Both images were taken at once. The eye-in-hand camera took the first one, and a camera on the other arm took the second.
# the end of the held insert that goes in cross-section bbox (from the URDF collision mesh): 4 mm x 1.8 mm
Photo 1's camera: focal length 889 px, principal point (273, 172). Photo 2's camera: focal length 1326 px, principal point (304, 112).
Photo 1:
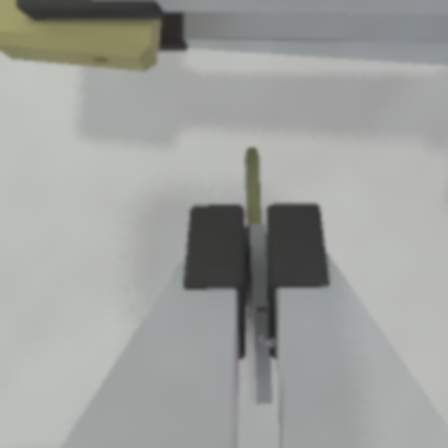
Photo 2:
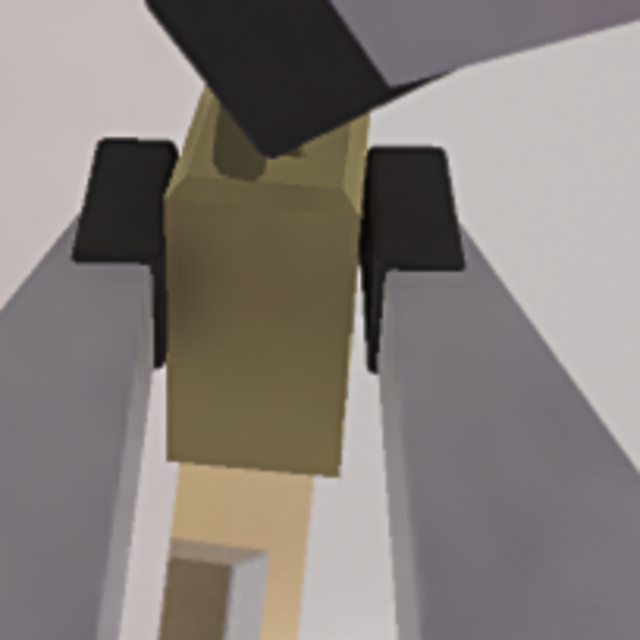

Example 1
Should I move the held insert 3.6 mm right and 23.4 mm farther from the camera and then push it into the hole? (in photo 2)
Not yet. Swing the held insert's back end 5.0 degrees left and 7.2 degrees farther from the camera, pivoting on its tip. Twist it 6.2 degrees counterclockwise, as seen from its back end. Then make that move, and slide it straight in.
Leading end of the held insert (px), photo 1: (251, 148)
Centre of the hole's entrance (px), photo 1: (100, 60)
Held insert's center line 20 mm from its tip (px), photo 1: (256, 280)
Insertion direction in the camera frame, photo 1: [0.08, -1.00, 0.04]
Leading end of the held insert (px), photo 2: (238, 174)
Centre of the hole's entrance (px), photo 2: (283, 149)
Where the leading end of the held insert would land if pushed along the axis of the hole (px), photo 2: (236, 297)
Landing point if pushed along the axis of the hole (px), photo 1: (257, 75)
